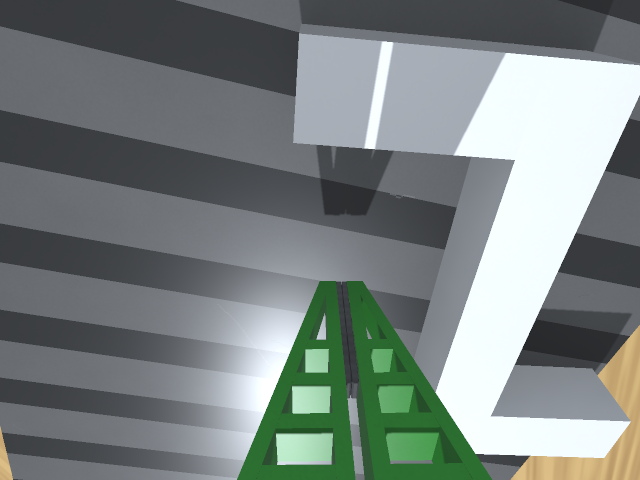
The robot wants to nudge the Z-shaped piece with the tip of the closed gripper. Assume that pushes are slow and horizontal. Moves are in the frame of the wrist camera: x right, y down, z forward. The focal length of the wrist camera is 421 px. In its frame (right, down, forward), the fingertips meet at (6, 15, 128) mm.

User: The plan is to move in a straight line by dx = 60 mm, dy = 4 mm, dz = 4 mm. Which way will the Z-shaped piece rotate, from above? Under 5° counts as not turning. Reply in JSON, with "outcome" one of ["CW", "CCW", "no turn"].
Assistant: {"outcome": "no turn"}

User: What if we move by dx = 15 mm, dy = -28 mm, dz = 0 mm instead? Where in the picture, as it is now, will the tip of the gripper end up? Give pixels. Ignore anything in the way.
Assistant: (389, 195)
